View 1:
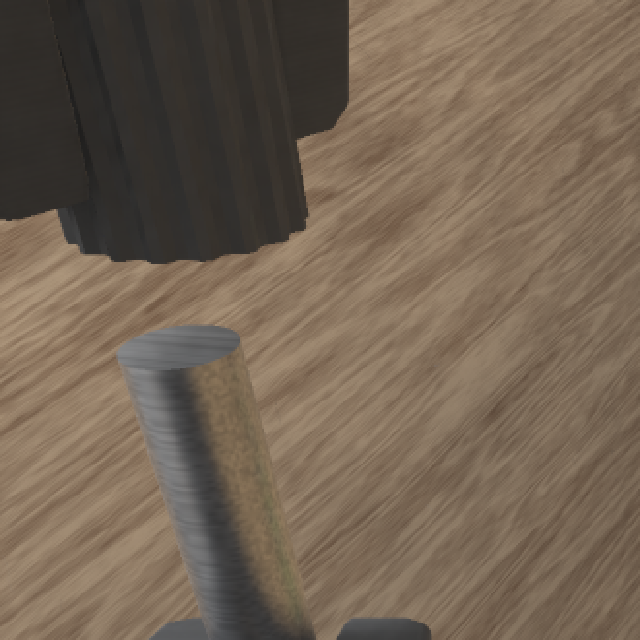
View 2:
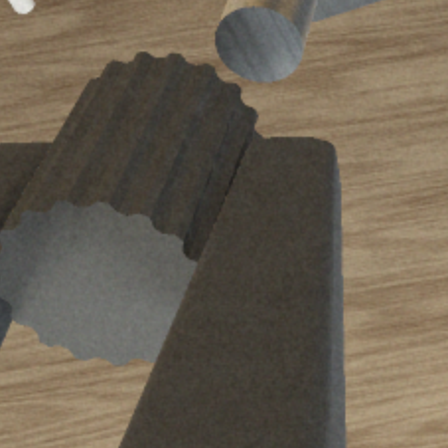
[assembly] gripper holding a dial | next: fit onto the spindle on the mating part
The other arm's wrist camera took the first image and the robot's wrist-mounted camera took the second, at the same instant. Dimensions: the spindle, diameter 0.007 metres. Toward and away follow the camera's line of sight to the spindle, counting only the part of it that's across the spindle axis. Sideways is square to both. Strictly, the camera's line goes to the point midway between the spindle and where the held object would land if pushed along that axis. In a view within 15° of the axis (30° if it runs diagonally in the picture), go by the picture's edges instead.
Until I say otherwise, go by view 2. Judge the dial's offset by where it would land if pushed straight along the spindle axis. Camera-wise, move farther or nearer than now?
Nearer

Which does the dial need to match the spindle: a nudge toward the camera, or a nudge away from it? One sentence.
It needs a nudge toward the camera.

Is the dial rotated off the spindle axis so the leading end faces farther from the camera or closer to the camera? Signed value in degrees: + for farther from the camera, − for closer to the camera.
+1

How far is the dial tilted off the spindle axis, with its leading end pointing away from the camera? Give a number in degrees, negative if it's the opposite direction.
+1

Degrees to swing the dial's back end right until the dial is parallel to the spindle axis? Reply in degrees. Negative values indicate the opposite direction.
+1

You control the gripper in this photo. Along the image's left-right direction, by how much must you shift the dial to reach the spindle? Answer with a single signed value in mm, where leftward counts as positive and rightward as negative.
-4.0 mm

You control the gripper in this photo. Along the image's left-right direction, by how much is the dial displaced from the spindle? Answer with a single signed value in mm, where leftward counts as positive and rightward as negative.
+4.0 mm
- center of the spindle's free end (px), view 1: [179, 346]
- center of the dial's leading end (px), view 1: [190, 225]
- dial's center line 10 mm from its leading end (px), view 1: [148, 46]
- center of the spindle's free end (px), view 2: [259, 45]
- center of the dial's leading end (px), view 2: [171, 130]
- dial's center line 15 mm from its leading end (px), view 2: [118, 249]
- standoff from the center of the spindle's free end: 4.4 mm
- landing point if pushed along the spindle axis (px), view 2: [183, 100]
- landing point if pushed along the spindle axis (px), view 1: [209, 295]
